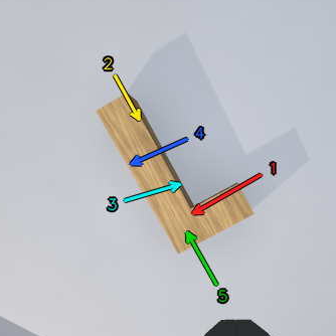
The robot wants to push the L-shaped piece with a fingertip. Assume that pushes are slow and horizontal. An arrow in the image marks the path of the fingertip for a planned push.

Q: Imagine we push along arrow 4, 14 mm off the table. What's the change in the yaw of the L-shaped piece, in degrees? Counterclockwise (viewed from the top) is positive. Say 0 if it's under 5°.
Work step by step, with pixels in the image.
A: The push goes from (186, 139) to (131, 163).
In the image, it goes mostly left.
The center of mass is at (174, 185).
The push's line passes above the center of mass.
Pushing left, above the center of mass, turns it counterclockwise.
Answer: 33
